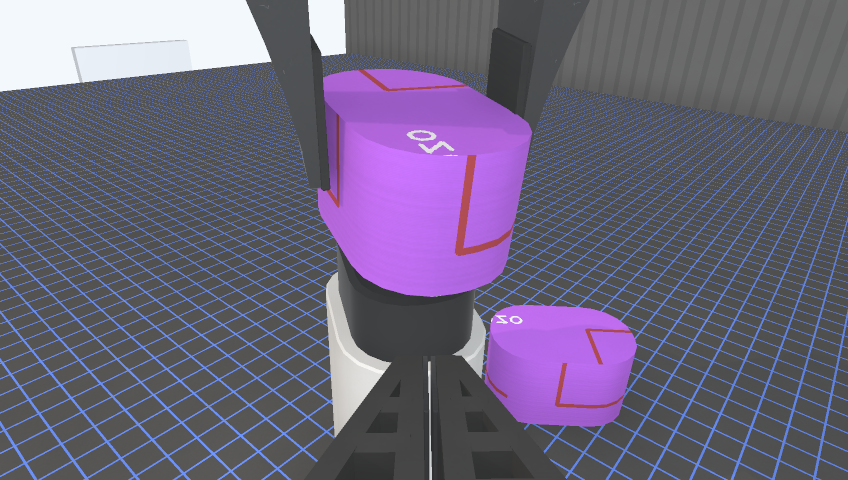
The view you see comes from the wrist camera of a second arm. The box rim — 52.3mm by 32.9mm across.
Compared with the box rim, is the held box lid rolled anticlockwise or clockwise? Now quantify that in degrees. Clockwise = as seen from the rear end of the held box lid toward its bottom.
10° anticlockwise

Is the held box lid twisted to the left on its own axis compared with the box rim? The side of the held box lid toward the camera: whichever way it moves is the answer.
No

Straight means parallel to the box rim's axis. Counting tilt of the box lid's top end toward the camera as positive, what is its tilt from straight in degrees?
5°

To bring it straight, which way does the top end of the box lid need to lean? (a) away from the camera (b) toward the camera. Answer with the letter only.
a

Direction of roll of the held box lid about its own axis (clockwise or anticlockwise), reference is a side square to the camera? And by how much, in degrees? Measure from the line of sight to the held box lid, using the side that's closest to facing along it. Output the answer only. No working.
27° anticlockwise

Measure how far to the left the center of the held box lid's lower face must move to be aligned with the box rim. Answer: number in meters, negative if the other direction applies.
0.0014

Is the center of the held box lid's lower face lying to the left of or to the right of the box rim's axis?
Right

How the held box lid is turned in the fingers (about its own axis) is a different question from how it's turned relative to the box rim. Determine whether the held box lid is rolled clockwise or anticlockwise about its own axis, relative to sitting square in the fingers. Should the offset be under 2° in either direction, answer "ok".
Anticlockwise

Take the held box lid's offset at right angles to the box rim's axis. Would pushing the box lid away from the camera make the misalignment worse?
No

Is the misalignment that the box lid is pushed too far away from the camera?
No

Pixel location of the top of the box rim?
(402, 252)

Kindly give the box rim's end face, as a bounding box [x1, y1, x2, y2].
[336, 214, 475, 305]

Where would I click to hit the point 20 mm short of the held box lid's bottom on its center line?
(413, 152)

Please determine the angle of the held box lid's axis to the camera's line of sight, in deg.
59

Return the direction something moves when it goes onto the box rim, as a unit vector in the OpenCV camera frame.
[-0.03, 0.89, 0.45]

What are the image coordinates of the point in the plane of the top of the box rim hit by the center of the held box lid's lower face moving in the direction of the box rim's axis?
(407, 267)

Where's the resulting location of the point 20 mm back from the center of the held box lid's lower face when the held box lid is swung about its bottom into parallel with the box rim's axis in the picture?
(409, 149)

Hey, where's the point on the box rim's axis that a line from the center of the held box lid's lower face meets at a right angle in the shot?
(402, 213)
